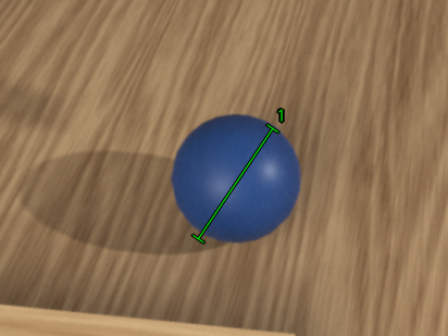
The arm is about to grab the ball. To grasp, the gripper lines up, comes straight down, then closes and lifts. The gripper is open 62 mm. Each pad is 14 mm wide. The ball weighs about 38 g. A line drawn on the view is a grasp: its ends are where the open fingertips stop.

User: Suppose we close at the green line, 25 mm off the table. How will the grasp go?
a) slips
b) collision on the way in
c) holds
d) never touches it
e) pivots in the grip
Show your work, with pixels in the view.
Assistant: Open fingertips: (198, 238) and (272, 128)
Way in: clear.
The fingers overlap it by 24 mm from their tips.
Width at the pads: 49 mm
Once gripped, the pads press on it head-on.
Weight: about 38 g
Center of mass: (235, 178), 1 mm horizontally from the middle of where it's gripped
The pads can hold that.
Answer: c
